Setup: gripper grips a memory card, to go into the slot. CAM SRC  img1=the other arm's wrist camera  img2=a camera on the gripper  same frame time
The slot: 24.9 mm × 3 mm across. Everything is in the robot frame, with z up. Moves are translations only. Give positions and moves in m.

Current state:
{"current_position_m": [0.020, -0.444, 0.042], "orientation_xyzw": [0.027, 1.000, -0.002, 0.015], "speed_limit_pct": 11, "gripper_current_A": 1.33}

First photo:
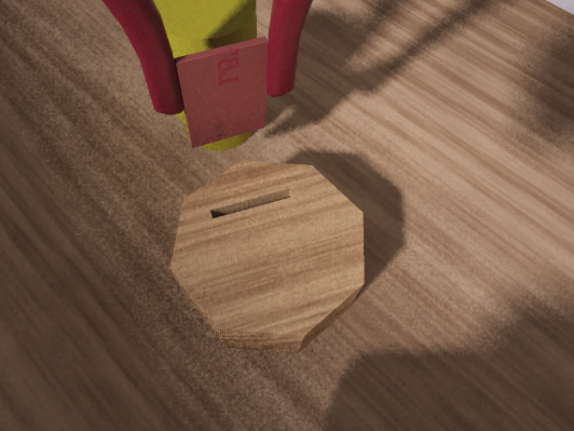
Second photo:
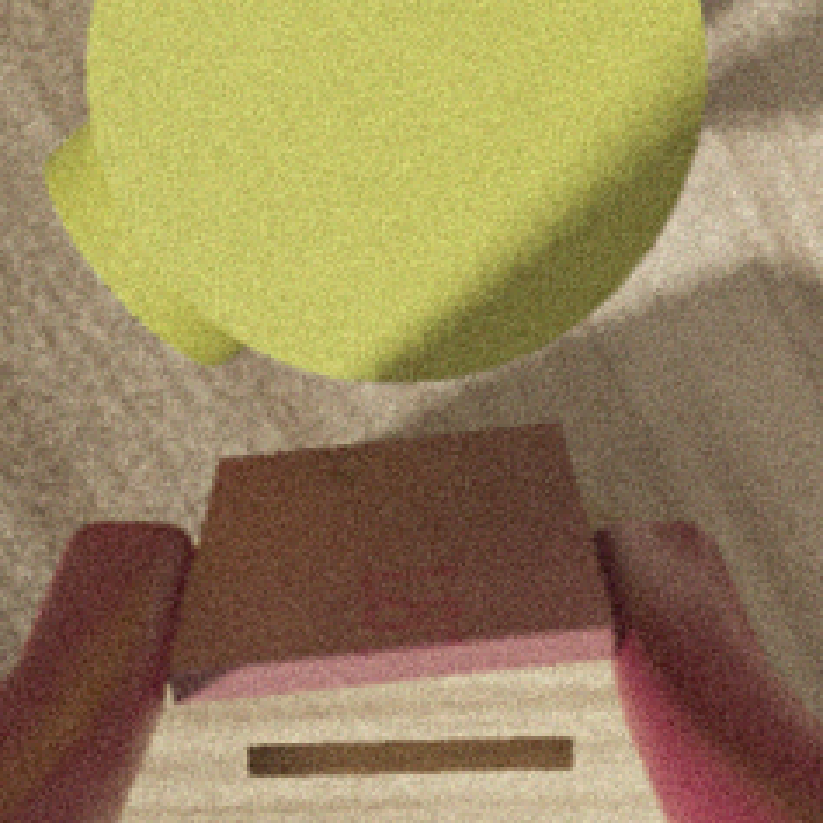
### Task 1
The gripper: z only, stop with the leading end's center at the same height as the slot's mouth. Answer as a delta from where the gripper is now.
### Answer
[0.000, 0.000, -0.001]
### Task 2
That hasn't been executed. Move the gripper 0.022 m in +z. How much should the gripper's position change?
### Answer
[0.000, 0.000, 0.022]
